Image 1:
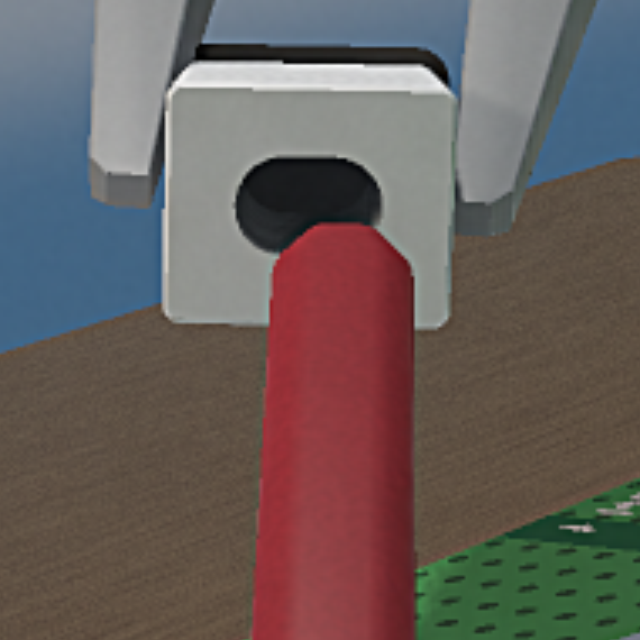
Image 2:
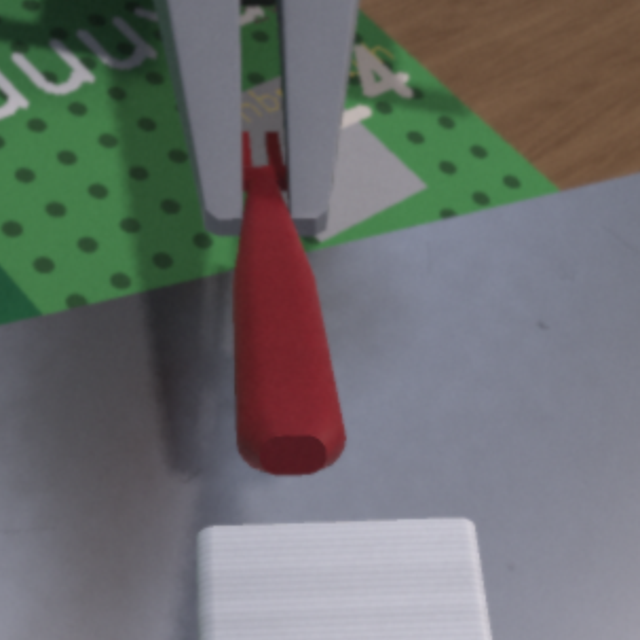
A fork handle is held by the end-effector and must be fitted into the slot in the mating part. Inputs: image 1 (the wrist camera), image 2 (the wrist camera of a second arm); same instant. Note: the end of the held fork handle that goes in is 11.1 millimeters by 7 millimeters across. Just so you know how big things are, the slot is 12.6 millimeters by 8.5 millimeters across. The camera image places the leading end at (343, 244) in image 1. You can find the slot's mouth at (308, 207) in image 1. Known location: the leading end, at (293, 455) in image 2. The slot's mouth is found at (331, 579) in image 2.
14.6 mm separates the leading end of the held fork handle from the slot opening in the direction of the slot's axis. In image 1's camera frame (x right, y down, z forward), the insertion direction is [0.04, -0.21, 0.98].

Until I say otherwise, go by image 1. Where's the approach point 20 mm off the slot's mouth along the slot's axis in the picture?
(310, 233)

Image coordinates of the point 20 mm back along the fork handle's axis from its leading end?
(339, 417)

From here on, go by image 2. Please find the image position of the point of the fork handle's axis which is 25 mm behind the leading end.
(283, 366)

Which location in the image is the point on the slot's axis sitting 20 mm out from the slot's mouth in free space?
(317, 401)

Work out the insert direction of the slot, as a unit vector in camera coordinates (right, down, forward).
[0.06, 0.73, -0.68]

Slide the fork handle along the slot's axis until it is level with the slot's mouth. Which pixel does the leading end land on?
(301, 588)

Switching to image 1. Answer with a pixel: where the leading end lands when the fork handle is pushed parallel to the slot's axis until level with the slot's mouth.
(339, 224)

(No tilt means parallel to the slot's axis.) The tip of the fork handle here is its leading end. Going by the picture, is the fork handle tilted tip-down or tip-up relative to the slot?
tip-up

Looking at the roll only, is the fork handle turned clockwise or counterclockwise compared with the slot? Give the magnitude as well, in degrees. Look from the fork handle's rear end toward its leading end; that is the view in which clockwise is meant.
1° clockwise

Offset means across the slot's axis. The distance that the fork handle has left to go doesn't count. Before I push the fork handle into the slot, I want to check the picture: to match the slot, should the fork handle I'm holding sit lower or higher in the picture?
higher

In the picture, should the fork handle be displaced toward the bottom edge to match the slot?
No

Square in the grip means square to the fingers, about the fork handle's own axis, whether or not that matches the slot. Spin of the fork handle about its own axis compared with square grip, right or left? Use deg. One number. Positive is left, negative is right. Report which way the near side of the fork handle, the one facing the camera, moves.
-1

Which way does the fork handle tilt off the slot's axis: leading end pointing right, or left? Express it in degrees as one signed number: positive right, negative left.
2

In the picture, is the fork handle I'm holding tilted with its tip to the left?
No

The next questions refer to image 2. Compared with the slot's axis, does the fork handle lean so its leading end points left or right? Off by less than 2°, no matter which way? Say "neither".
neither

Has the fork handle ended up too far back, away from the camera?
Yes

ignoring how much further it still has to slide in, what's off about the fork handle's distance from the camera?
it's too far
